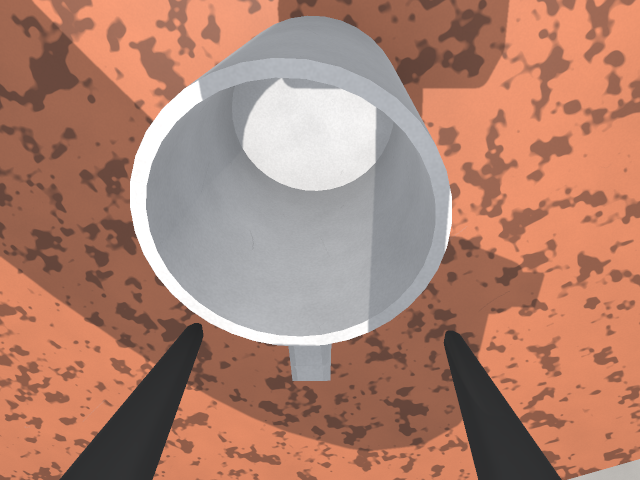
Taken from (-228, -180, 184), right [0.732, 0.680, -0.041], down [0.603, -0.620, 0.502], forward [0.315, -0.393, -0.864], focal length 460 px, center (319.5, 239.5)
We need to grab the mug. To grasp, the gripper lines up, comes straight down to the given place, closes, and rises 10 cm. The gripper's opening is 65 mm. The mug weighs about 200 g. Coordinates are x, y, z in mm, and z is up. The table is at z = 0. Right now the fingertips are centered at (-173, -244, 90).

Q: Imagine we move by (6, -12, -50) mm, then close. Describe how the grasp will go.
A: It's held firmly, and lifts cleanly.

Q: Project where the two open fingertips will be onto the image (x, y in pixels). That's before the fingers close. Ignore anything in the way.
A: (231, 266) and (403, 271)
